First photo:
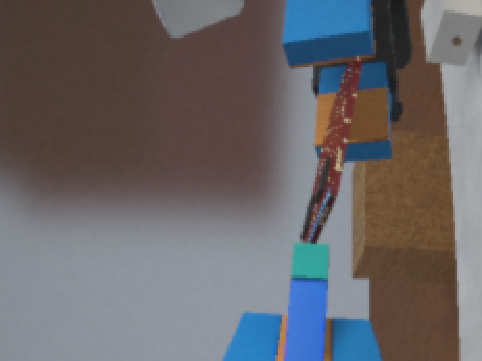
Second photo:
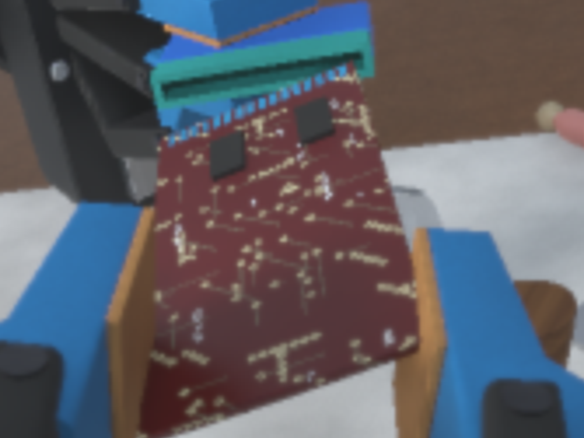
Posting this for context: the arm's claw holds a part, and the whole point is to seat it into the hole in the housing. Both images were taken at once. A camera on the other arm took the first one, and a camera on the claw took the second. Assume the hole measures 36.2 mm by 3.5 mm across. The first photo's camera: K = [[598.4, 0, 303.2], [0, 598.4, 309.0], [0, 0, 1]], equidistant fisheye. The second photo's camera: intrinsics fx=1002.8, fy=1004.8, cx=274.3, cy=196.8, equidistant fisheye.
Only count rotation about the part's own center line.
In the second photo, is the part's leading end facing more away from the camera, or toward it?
away
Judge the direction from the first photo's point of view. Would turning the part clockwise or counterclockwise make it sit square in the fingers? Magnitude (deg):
counterclockwise, 26 degrees
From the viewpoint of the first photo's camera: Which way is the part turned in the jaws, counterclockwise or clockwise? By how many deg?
clockwise, 26 degrees
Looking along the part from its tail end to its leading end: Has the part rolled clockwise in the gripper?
no
